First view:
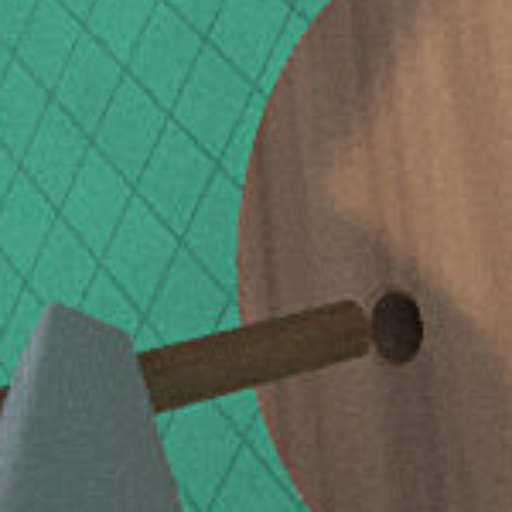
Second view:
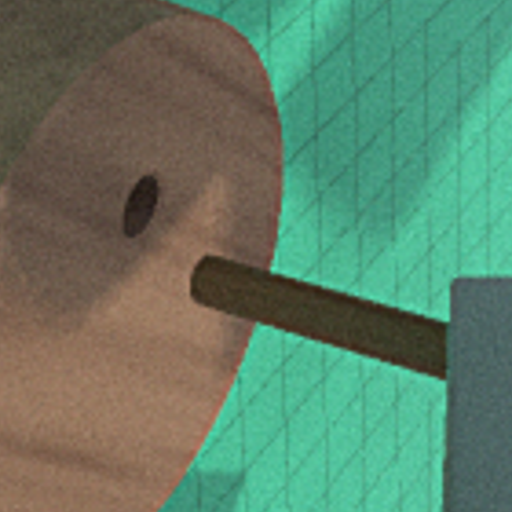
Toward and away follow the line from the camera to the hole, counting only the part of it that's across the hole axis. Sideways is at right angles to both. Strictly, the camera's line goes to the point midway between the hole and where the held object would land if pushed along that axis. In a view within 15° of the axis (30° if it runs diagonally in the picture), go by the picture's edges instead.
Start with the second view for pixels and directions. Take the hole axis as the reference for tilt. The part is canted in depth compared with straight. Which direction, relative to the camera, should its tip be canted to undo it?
Toward the camera
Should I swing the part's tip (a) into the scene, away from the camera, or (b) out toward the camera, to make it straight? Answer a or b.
b
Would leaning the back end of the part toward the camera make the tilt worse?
Yes
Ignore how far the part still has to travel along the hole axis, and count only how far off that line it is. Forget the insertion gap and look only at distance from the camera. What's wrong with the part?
Too close to the camera.
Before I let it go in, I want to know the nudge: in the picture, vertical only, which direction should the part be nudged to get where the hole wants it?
Up
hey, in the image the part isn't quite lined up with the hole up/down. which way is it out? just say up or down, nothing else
down
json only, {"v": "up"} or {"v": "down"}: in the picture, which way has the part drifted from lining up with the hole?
{"v": "down"}
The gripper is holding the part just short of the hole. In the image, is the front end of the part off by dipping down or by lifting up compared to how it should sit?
down
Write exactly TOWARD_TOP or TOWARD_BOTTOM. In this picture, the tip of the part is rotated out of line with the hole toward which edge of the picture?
TOWARD_BOTTOM
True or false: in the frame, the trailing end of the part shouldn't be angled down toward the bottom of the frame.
False
